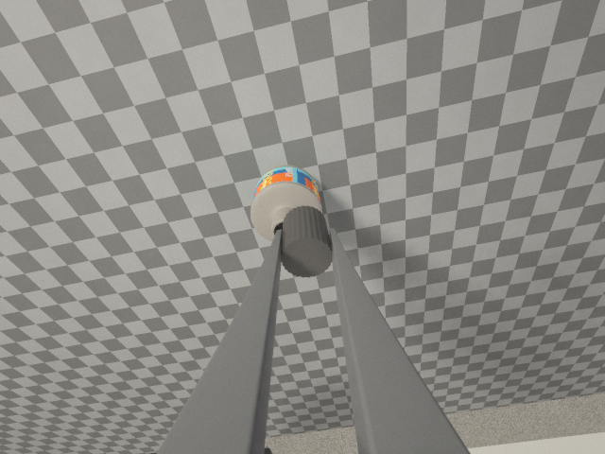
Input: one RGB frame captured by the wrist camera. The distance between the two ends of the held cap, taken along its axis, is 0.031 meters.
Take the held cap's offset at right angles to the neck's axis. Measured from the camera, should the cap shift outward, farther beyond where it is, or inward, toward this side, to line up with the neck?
Outward

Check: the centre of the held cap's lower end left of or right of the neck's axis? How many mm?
right, 11.1 mm

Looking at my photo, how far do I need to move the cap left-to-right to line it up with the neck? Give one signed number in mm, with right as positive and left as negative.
-11.1 mm

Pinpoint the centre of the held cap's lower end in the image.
(304,224)

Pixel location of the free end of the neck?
(286,232)

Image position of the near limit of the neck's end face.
(285,219)

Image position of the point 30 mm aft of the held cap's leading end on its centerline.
(307,257)

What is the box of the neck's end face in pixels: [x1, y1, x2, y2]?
[271, 219, 300, 243]

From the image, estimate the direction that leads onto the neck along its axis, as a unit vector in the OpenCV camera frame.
[-0.04, -0.53, 0.85]

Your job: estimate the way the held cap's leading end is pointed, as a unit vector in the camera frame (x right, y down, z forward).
[-0.04, -0.53, 0.85]

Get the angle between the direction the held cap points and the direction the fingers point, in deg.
2 degrees

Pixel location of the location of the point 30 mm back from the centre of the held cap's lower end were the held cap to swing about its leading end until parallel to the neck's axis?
(307,257)

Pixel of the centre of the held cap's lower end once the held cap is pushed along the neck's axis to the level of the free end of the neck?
(304,224)
